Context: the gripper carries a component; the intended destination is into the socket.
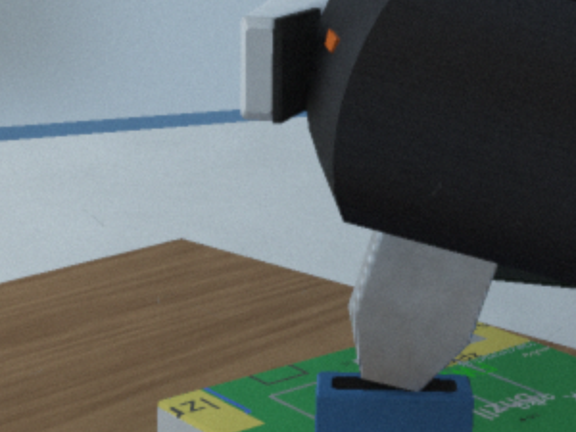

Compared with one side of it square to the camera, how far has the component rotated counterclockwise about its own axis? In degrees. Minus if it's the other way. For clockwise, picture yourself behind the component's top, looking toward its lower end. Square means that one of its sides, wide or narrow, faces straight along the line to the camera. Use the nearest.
15
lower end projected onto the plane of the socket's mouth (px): [389, 391]
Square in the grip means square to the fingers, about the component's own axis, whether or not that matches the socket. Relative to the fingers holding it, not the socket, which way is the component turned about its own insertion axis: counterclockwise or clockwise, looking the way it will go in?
Counterclockwise
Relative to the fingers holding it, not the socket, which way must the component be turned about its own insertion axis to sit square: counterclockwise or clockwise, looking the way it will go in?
Clockwise
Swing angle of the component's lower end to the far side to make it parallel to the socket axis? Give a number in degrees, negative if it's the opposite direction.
1
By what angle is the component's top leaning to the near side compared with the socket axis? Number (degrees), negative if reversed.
-1
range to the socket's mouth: 18.8 cm
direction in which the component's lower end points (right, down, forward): [-0.30, 0.93, 0.23]
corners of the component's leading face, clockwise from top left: [359, 371], [416, 385], [419, 392], [361, 378]
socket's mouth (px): [394, 384]
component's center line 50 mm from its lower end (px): [504, 42]
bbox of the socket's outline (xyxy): [331, 376, 457, 392]
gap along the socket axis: 1.3 mm
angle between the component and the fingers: 85°
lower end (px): [389, 382]
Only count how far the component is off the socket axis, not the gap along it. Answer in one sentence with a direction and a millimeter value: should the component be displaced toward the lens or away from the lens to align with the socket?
It should be displaced 2.7 mm away from the lens.
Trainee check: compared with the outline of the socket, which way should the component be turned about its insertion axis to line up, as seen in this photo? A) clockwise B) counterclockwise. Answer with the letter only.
A
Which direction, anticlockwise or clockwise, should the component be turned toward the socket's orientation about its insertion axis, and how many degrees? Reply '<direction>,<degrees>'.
clockwise,7
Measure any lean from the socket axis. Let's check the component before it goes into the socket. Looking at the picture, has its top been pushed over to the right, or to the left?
Right
